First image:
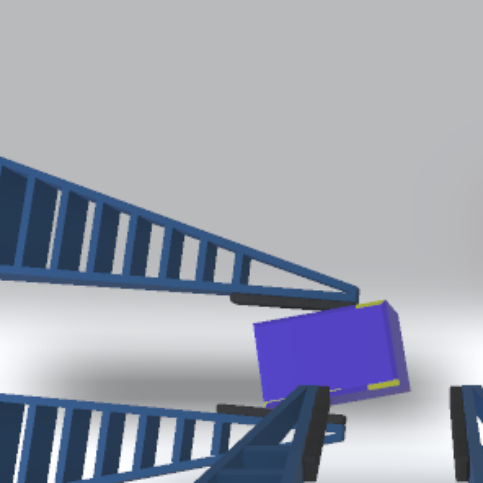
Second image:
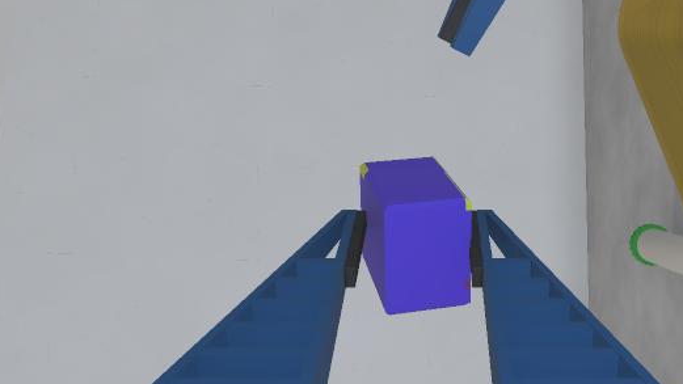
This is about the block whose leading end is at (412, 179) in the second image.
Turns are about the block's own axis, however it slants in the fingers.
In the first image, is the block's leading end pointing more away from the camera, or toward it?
toward

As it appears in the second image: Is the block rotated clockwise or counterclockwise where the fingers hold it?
counterclockwise

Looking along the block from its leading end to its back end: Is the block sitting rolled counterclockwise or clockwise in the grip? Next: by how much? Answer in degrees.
counterclockwise, 15°
